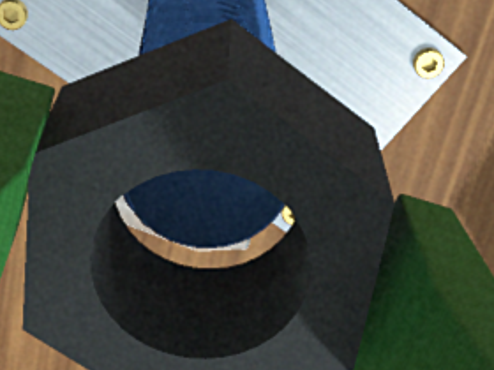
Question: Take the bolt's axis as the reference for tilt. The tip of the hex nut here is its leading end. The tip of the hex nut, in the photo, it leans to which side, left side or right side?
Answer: right

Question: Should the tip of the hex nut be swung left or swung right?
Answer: It should be swung left.

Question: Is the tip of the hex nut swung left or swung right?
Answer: It's swung right.
